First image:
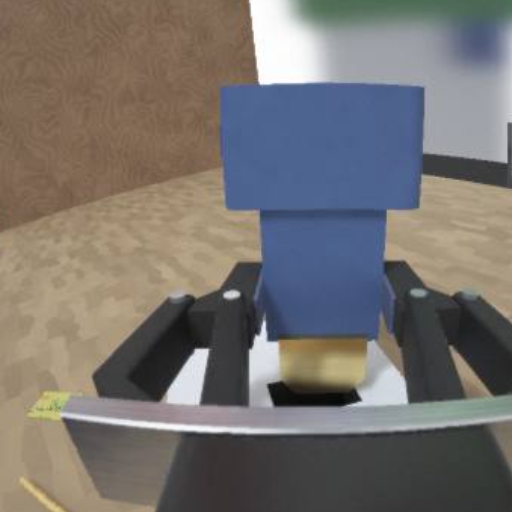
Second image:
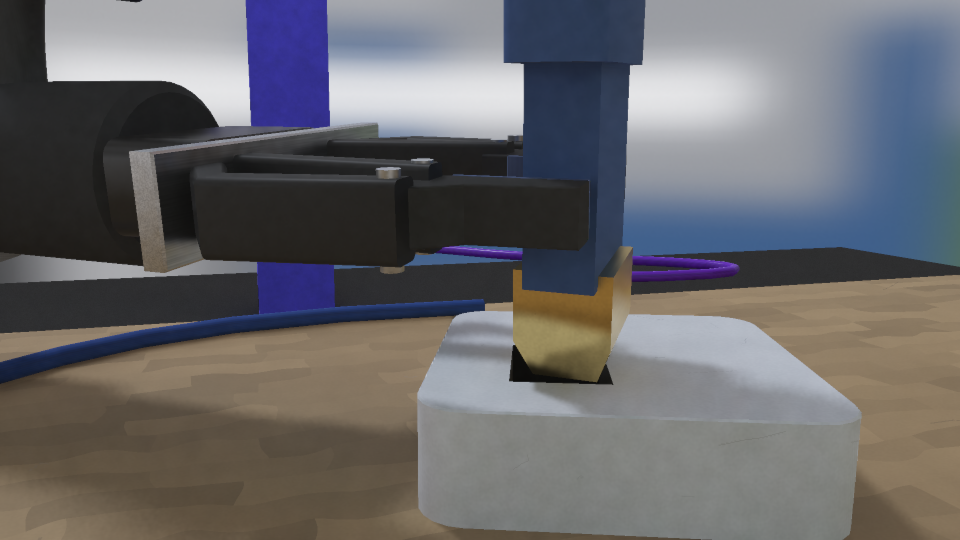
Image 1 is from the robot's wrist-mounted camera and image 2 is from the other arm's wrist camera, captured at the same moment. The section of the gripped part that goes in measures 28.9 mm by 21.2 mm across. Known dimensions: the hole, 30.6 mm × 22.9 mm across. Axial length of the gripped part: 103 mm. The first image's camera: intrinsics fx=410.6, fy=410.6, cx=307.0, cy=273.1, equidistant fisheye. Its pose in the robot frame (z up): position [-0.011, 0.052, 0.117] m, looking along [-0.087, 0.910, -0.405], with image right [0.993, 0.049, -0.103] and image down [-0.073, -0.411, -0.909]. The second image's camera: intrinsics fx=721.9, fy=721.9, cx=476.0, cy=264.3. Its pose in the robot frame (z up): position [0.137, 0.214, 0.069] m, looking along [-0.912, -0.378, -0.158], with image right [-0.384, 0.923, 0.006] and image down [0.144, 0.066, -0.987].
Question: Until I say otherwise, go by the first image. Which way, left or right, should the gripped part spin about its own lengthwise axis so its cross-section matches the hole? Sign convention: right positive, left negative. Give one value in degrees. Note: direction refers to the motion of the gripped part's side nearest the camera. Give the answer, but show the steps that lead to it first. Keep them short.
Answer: Across its bottom, its midline runs from (295, 381) to (347, 380)
Matched to the hole, that would run from (295, 385) to (346, 376)
So it's rolled about 15° left
So: 15
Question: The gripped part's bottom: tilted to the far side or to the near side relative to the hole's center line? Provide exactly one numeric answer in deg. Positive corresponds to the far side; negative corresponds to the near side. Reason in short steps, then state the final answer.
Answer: If it were straight, the gripped part would be seen about 51° from end-on
It's seen about 52° from end-on
Its back end leans 52 - 51 = 1° to the far side, so its bottom points to the near side
So: -1
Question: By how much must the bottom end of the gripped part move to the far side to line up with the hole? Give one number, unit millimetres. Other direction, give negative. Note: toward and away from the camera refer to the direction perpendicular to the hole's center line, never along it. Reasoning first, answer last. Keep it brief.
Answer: The first image: bottom at (321, 380), hole at (312, 392)
The second image: bottom at (573, 361), hole at (558, 362)
Let g be the gap along the axis, d the offset away from the first image's camera, and s the offset to the right in the first image
s ≈ 3.8 mm
In the first image it looks 4.0 mm out along the axis: 0.76 g + 0.65 d - 0.01 s = 4.0
In the second image it looks 3.5 mm across the axis (right is positive): 0.99 d - 0.17 s = 3.5
Solving: g = 1.7 mm, d = 4.2 mm
So: -4.2
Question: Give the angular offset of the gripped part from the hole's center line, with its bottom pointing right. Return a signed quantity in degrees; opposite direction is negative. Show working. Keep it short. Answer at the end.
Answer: Bottom at (321, 380)
50 mm back along its center line: (322, 254)
If it were straight, that would be at (307, 256)
The difference has a component of 14.9 px right
At about 3.16 px/mm, that's 14.9 / 3.16 = 4.7 mm
Its back end leans asin(4.7 / 50) = 5° that way, so its bottom points left
So: -5
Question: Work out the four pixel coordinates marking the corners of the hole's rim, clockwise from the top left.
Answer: (266, 384), (341, 365), (362, 400), (278, 423)
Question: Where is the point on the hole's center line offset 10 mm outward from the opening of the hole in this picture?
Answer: (309, 371)
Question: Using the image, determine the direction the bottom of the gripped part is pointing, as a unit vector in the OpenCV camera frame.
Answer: [0.01, 0.92, 0.39]
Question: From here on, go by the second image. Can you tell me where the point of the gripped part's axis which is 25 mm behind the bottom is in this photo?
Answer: (576, 258)
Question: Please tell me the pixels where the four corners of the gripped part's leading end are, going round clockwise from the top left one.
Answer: (553, 344), (611, 350), (596, 382), (532, 373)
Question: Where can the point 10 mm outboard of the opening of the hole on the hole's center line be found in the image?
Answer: (559, 322)
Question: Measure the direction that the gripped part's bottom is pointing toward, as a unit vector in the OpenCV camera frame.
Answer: [0.01, 0.97, 0.25]
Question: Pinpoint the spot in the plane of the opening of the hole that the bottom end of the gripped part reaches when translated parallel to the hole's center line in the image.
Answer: (573, 369)
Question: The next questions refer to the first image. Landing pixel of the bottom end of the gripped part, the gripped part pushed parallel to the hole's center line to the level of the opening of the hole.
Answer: (321, 384)
